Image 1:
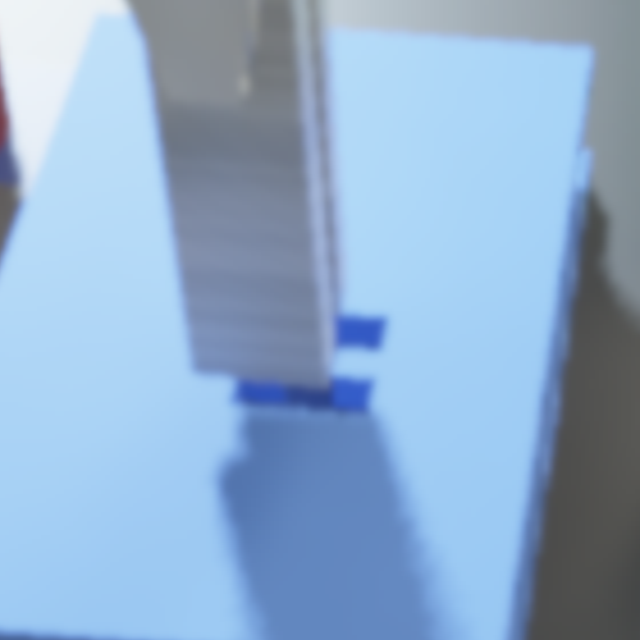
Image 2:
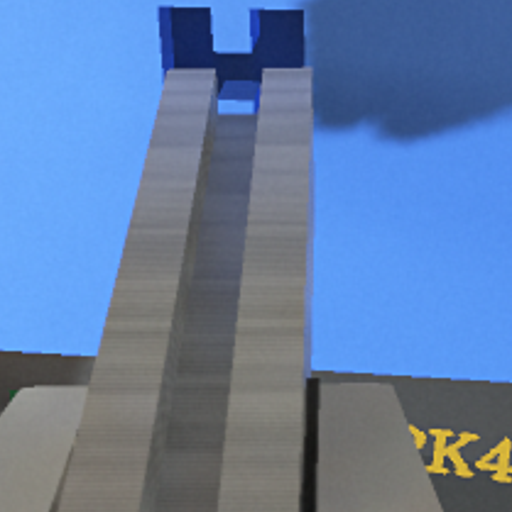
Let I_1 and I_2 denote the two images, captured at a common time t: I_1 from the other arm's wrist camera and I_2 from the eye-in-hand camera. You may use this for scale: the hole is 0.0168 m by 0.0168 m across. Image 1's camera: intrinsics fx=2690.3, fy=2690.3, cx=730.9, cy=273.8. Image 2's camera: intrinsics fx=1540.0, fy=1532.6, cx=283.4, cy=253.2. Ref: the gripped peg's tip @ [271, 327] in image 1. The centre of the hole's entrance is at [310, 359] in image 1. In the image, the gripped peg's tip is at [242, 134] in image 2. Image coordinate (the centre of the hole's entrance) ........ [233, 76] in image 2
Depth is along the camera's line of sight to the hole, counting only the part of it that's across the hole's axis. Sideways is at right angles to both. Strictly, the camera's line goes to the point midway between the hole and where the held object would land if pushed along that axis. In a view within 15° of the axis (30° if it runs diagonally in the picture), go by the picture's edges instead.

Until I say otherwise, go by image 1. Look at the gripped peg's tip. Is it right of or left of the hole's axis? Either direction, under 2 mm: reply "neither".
left
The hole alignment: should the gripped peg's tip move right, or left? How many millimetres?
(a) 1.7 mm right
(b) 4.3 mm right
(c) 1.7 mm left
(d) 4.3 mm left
b
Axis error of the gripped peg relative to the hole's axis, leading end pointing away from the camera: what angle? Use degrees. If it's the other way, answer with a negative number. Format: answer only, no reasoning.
8
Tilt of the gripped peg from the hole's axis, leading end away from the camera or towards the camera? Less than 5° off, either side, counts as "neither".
away
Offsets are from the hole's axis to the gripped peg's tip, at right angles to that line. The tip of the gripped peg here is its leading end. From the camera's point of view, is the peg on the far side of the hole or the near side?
The near side
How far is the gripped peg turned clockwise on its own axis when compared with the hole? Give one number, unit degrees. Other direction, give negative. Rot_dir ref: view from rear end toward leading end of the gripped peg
0
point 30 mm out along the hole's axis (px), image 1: [295, 174]
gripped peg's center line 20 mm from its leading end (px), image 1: [259, 219]
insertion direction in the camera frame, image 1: [-0.05, 0.72, 0.69]
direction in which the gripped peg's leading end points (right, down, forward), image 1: [-0.07, 0.62, 0.78]
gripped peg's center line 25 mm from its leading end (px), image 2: [229, 239]
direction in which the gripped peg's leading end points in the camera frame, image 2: [0.03, -0.48, 0.87]
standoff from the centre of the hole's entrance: 7.3 mm
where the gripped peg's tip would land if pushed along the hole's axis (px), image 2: [253, 107]
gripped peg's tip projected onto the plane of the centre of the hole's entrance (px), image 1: [275, 370]
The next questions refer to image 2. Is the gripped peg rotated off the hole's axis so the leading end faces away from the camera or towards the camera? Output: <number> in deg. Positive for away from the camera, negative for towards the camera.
4
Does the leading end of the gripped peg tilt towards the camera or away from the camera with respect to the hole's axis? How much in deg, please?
4° away
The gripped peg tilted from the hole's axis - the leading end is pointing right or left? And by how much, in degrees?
6° left
